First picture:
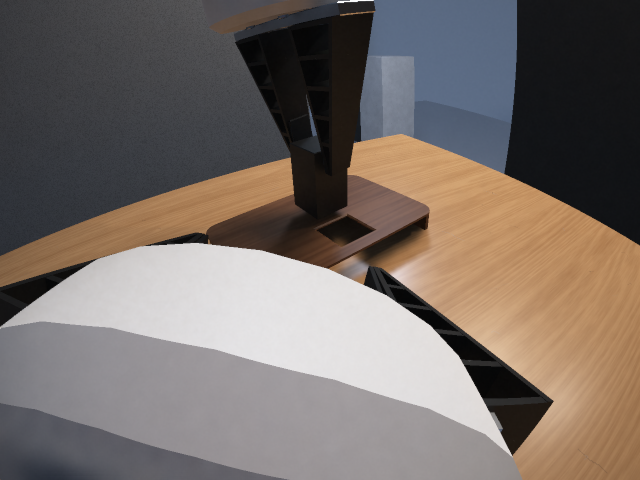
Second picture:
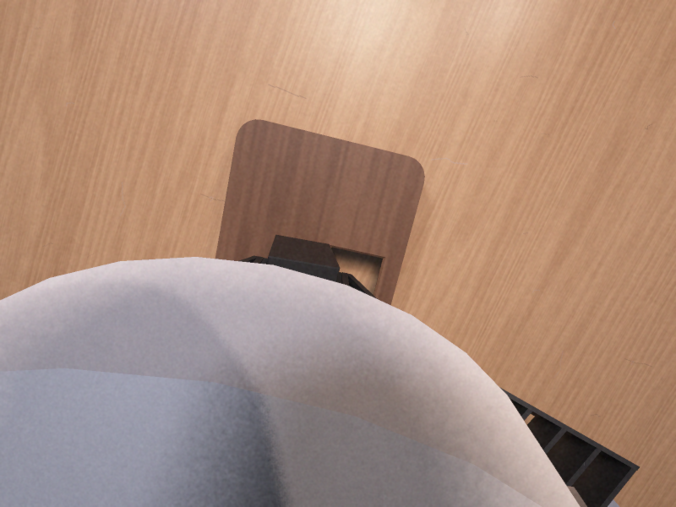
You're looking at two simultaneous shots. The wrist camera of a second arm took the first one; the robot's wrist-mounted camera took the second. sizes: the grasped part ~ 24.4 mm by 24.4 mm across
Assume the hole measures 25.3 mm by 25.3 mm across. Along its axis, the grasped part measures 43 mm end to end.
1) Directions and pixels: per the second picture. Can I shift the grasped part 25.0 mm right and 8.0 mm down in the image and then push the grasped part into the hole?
Not yet. Swing the grasped part's rear end 3.8° left, pivoting on its tip. Then make that move, and guide it straight in.
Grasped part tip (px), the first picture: [321, 205]
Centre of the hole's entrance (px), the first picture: [344, 229]
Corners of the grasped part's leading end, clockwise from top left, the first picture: [296, 205], [323, 193], [346, 206], [317, 219]
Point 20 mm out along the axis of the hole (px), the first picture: [343, 199]
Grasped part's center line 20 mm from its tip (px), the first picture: [319, 178]
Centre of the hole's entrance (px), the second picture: [351, 278]
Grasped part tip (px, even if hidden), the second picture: [298, 264]
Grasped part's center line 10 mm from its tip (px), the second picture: [298, 270]
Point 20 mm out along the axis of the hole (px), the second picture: [355, 290]
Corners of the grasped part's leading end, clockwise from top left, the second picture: [276, 235], [328, 244], [318, 293], [268, 285]
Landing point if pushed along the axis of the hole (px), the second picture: [298, 262]
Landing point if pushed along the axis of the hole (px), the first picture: [321, 212]
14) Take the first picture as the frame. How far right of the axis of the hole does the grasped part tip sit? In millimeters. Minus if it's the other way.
-13.7
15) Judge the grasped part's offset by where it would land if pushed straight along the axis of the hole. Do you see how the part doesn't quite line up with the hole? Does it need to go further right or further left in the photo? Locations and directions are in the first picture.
It needs to go further right.
